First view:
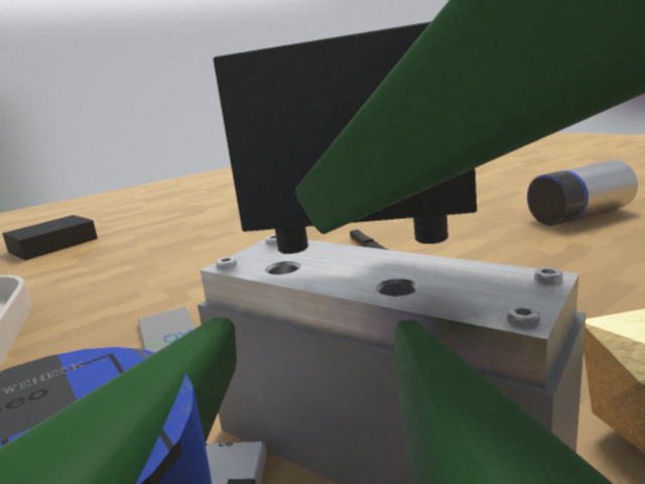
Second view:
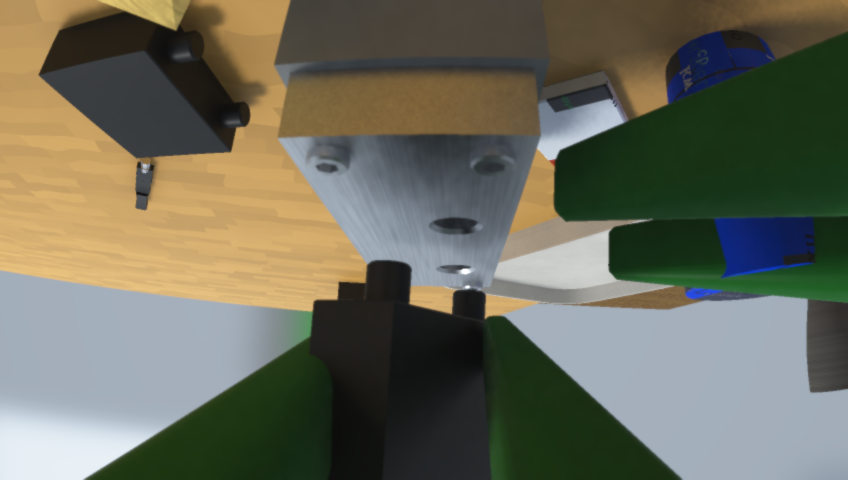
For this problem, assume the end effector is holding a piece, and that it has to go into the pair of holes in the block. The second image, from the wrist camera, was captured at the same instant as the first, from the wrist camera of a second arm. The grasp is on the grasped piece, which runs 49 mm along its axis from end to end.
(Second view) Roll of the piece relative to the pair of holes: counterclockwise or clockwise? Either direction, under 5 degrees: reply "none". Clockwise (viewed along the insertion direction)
counterclockwise
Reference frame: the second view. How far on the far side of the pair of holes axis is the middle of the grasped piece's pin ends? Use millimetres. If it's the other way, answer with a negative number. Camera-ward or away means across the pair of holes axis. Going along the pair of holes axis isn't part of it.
-6
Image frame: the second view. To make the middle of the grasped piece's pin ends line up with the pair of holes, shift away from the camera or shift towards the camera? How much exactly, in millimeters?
away, 6 mm
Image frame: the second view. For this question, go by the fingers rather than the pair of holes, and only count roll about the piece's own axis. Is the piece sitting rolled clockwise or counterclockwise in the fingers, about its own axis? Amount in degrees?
counterclockwise, 25 degrees
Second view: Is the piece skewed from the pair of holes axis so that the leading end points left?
no
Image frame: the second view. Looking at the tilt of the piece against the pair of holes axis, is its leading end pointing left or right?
right
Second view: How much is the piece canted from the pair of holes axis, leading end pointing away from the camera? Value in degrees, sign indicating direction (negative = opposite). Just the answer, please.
-3
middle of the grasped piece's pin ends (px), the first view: (360, 245)
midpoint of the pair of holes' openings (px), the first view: (335, 276)
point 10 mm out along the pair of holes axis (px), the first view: (331, 240)
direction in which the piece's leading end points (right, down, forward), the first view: [0.13, 0.96, 0.25]
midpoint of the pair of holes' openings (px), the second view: (455, 251)
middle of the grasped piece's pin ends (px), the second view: (435, 279)
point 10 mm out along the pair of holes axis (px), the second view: (455, 295)
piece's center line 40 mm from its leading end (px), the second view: (424, 469)
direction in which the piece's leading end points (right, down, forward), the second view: [0.06, -0.97, 0.24]
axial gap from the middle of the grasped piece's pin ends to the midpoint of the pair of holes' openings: 8 mm
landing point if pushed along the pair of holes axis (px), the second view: (436, 243)
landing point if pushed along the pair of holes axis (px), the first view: (362, 274)
